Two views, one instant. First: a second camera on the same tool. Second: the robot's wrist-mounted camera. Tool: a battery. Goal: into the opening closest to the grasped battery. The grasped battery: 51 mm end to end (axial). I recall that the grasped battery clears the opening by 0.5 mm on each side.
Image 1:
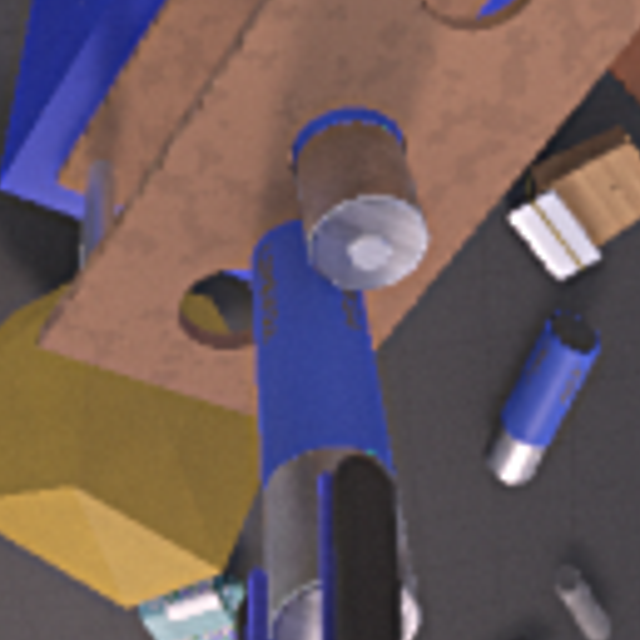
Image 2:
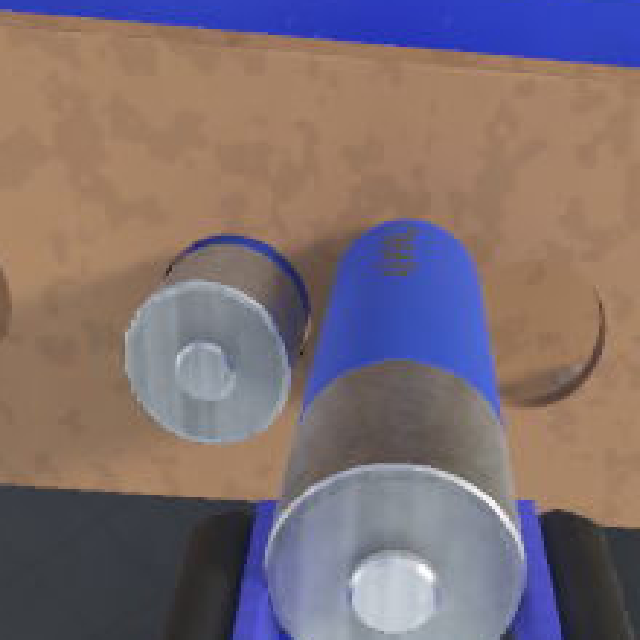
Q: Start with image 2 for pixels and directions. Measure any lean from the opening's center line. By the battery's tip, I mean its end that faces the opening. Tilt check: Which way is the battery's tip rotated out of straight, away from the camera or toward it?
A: The tip is rotated 2° toward the camera.

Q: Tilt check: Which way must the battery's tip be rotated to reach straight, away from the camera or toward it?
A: The tip must be rotated 2° away from the camera.

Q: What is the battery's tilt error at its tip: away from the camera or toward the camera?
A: The tip is off by 2° toward the camera.

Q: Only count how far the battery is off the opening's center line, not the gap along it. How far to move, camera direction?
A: 8 mm away from the camera.

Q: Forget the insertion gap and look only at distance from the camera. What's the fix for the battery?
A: Move it away from the camera.

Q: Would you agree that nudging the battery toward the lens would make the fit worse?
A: Yes

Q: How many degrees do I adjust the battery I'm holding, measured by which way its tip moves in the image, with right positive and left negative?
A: -2°

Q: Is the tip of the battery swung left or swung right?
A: It's swung right.

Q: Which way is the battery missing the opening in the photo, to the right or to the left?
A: It's missing it to the left.
